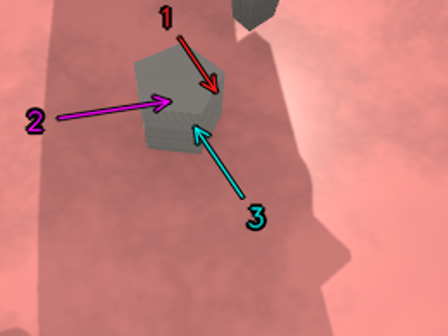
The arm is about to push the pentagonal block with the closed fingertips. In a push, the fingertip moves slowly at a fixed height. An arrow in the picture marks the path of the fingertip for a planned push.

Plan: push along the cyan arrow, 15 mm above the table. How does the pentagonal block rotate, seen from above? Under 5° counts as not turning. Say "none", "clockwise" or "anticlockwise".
none
